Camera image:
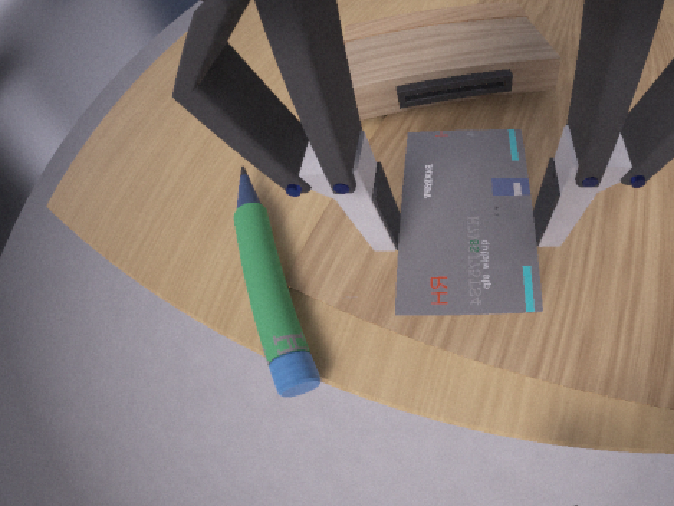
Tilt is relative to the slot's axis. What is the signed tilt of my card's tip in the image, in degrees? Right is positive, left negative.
13°

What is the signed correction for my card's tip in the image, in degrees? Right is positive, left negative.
-13°

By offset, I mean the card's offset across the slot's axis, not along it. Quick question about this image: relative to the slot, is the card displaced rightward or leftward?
It's displaced leftward.

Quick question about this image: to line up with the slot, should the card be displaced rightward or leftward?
It should be displaced rightward.

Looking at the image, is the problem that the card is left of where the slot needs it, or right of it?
It's left of it.

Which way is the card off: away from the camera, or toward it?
toward
